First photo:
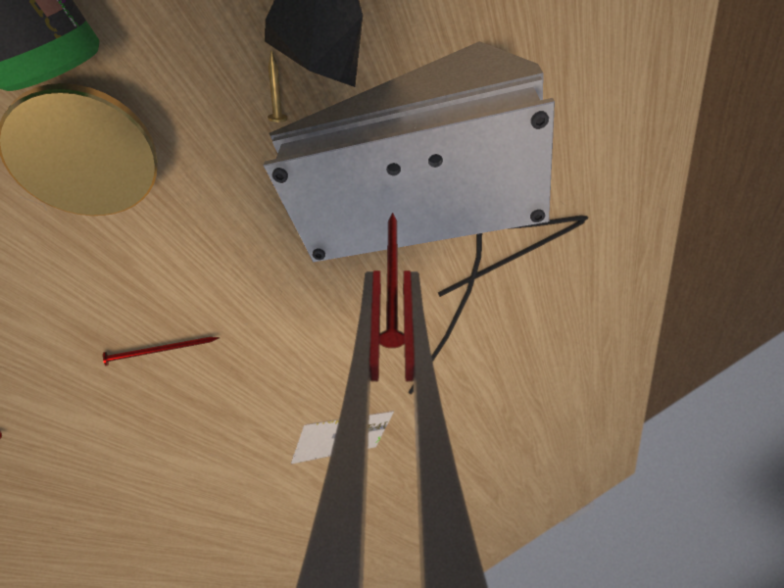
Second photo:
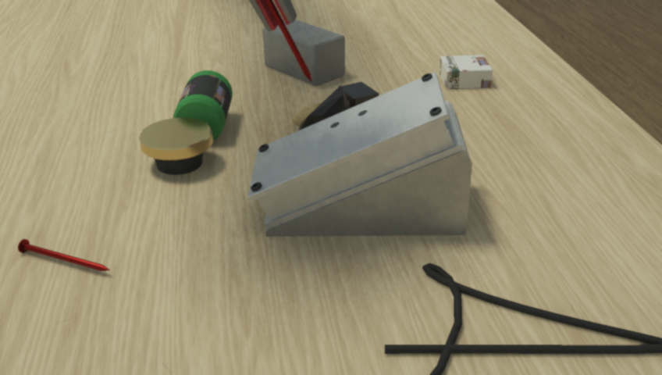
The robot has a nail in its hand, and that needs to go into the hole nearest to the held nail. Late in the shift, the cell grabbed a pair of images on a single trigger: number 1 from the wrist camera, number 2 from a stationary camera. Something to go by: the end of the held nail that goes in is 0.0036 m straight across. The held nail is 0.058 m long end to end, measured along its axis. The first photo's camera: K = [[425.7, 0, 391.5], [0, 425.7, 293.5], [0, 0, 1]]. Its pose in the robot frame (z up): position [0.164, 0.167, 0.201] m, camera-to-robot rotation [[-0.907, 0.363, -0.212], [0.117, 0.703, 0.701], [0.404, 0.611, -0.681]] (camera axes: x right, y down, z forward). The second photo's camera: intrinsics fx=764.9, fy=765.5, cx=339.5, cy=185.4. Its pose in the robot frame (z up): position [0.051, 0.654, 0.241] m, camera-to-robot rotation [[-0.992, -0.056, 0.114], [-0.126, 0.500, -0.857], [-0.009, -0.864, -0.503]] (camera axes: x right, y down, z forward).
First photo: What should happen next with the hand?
It's lined up and straight, so guide it straight in.
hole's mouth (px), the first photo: (393, 169)
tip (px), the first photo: (392, 213)
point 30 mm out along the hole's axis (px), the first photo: (393, 213)
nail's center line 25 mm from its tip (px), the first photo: (392, 259)
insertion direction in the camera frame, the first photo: [0.01, -0.74, 0.67]
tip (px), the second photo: (311, 81)
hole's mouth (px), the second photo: (334, 124)
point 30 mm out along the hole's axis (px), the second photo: (311, 81)
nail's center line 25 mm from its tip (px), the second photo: (291, 43)
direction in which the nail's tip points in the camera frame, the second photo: [0.43, 0.78, 0.46]
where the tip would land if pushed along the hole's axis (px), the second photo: (334, 125)
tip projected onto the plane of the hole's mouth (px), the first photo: (393, 169)
